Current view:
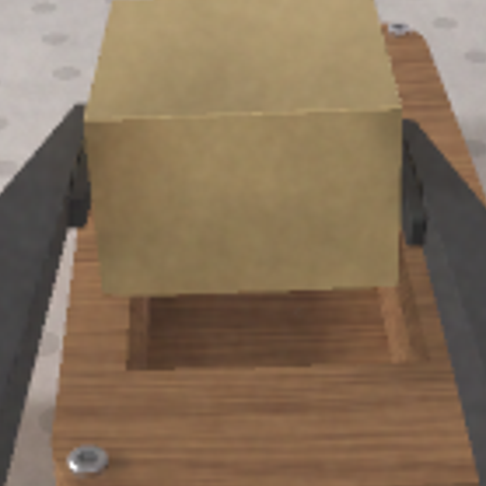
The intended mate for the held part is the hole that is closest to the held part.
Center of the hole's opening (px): (270, 275)
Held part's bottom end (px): (249, 215)
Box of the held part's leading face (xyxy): [103, 144, 397, 297]
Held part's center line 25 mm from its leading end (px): (242, 63)
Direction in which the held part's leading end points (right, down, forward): [0.08, 0.91, 0.41]
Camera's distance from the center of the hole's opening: 20.2 cm
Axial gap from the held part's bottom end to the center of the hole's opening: 16.6 mm
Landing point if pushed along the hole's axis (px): (248, 302)
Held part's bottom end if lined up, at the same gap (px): (272, 189)
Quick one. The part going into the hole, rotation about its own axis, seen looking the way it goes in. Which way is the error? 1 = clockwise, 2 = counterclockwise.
1
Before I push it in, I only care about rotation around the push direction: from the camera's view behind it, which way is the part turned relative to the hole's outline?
Clockwise
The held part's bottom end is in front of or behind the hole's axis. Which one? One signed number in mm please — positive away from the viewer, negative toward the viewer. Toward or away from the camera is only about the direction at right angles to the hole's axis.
-7.0
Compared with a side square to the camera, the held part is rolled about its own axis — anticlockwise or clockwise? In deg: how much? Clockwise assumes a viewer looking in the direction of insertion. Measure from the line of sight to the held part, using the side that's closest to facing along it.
Clockwise, 1.0°
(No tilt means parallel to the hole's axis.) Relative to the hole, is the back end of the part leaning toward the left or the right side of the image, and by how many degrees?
Toward the left side, 2.3 degrees
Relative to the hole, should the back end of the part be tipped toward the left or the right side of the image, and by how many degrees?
Toward the right side, 2.3 degrees
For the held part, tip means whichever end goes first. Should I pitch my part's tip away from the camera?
Yes.
